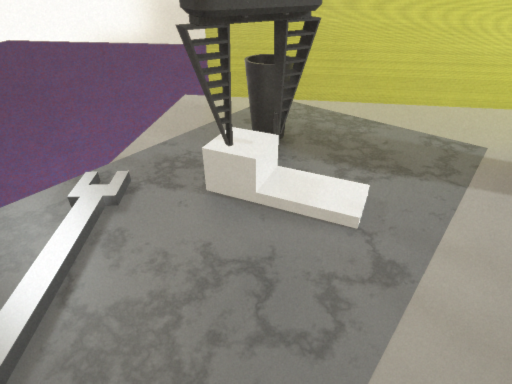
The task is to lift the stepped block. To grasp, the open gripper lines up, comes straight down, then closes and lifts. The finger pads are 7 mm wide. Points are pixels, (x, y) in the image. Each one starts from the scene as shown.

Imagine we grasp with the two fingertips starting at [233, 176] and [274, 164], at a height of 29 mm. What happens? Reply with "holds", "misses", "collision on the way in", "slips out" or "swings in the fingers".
slips out

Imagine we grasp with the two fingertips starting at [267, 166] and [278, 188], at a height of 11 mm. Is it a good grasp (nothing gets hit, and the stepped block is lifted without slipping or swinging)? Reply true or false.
false
